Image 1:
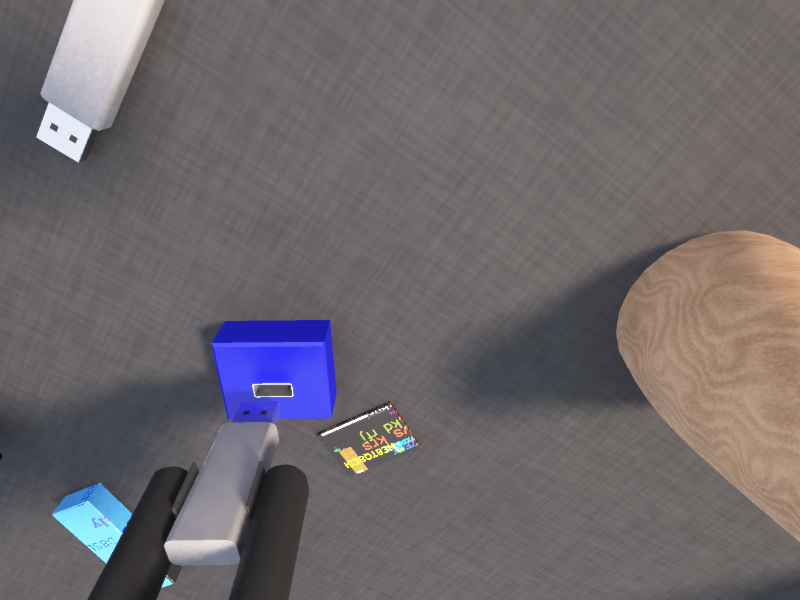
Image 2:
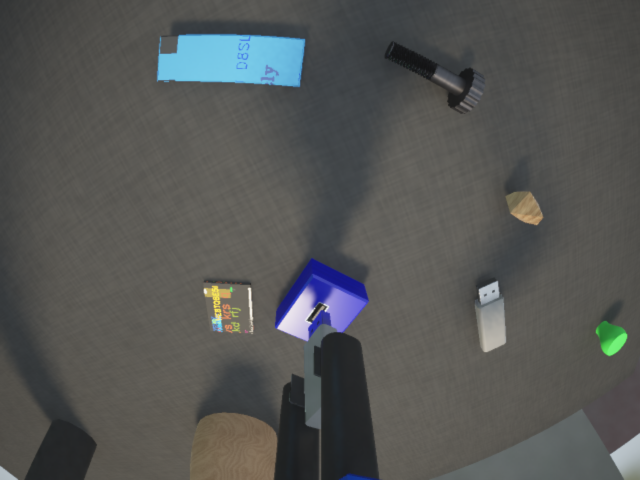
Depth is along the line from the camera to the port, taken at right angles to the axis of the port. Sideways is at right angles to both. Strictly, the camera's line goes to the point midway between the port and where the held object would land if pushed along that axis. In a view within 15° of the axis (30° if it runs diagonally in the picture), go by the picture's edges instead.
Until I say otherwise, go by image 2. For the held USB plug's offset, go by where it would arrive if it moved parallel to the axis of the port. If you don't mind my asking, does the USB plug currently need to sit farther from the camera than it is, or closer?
farther
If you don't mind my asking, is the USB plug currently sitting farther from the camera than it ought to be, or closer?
closer
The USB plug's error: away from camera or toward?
Toward the camera.
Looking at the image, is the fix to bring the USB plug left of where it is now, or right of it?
The fix is to bring it left.
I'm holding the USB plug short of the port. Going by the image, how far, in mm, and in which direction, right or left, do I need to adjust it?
1 mm, left
